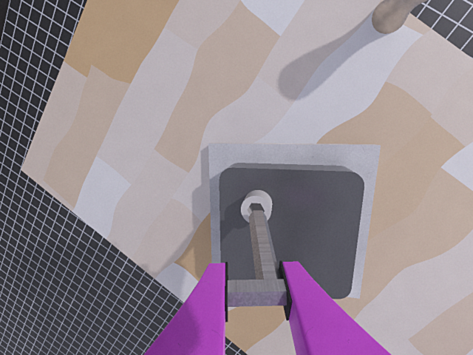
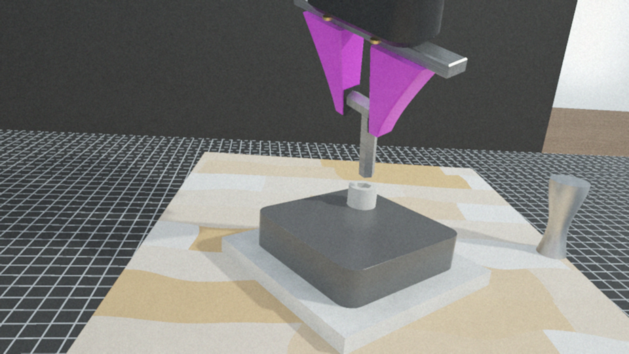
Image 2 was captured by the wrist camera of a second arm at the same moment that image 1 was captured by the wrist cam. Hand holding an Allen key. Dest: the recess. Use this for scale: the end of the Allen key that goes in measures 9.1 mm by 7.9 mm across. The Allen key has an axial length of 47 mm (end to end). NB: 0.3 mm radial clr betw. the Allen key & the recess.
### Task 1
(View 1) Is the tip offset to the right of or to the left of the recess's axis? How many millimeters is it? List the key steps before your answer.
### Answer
Tip at (257, 216), recess at (255, 210)
Gap along the axis ≈ 7.3 mm
Pushed straight in, it lands at (258, 210)
Its miss has a component of 2.9 px right
Scale that way ≈ 1.85 px/mm
Offset = 2.9 / 1.85 = 1.6 mm
Answer: Right, 1.6 mm
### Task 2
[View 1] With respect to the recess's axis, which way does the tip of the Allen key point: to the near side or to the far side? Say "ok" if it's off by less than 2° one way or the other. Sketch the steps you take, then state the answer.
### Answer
Tip at (257, 216)
30 mm back along its center line: (265, 263)
If it were straight, that would be at (249, 245)
The difference has a component of 14.2 px to the far side
At about 2.28 px/mm, that's 14.2 / 2.28 = 6.2 mm
Its rear end leans asin(6.2 / 30) = 12° that way, so its tip points to the near side
Answer: Near side
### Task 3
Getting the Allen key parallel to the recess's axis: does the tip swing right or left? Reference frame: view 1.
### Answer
Right
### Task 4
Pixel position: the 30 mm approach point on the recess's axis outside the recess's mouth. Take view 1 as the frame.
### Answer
(247, 236)
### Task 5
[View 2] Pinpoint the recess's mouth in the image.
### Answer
(363, 185)
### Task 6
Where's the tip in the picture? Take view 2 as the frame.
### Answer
(366, 174)
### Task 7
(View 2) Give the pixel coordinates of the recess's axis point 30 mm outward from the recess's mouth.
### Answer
(368, 134)
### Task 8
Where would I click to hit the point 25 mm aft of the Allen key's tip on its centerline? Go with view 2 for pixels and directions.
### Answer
(368, 137)
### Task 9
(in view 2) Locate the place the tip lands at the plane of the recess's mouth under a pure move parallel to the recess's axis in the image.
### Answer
(364, 186)
